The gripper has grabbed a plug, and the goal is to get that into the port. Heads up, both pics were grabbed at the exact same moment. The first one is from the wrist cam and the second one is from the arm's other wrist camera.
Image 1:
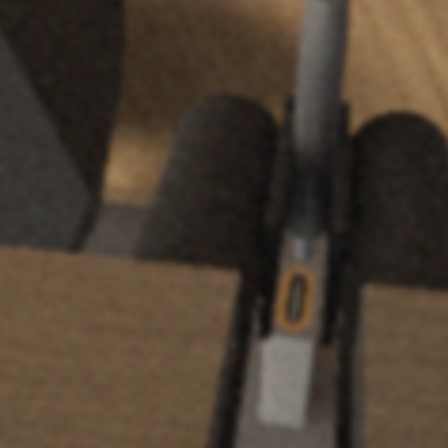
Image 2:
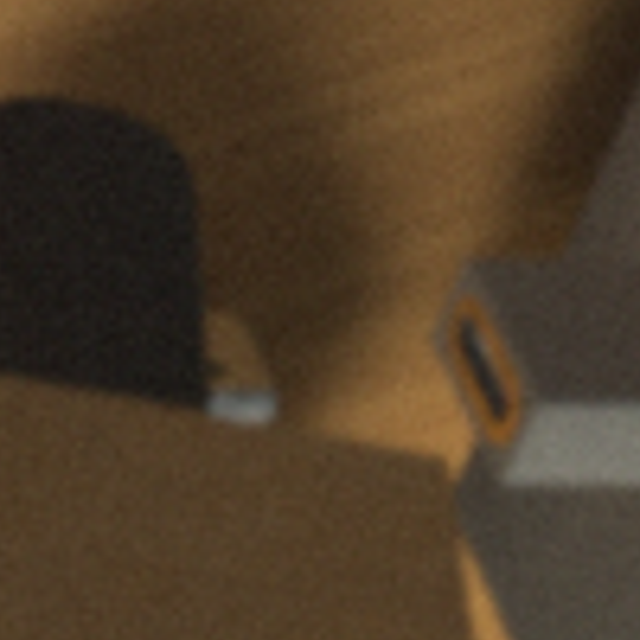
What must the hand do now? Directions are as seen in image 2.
Roll the plug 3° clockwise, as seen from its back end. Shift the plug 0.6 mm to the far side. Then guide it straight in.

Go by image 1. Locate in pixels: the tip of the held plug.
[305, 236]

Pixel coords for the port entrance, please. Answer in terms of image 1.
[296, 298]

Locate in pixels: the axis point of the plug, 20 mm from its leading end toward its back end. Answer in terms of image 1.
[315, 136]

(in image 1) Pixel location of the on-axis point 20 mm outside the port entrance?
[304, 213]

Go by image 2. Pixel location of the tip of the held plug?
[254, 366]

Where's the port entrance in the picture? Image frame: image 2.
[484, 369]

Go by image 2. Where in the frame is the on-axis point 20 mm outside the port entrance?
[182, 367]

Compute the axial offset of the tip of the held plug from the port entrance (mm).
15.7

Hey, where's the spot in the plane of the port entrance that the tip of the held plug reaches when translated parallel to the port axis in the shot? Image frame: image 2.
[488, 368]

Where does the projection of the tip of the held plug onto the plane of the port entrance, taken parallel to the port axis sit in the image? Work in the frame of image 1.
[298, 301]
